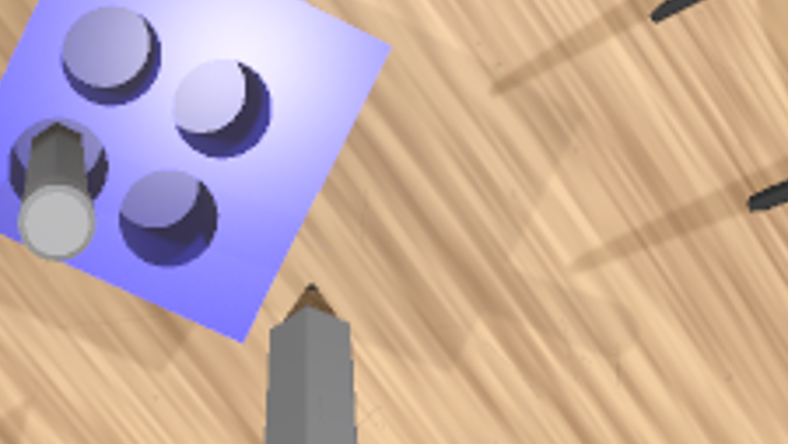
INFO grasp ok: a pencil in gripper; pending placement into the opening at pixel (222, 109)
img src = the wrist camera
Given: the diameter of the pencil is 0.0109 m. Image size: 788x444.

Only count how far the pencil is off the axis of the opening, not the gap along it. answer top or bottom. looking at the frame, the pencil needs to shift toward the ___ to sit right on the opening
top
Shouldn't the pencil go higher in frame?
Yes
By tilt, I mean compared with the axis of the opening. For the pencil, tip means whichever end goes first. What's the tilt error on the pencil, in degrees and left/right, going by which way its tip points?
8° right
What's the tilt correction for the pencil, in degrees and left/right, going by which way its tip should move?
8° left
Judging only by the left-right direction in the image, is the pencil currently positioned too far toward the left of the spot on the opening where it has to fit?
No
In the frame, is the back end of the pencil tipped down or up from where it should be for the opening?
down
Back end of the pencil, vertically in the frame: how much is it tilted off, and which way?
14°, down
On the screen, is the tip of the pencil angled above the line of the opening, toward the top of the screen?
Yes
